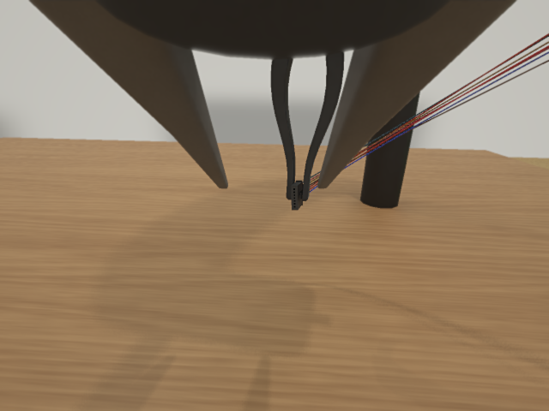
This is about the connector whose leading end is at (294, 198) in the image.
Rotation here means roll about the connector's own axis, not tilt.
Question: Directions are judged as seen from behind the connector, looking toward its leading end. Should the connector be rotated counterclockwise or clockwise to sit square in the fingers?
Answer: Counterclockwise

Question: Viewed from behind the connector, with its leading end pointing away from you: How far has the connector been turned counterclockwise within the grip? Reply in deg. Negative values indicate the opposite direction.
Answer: -5
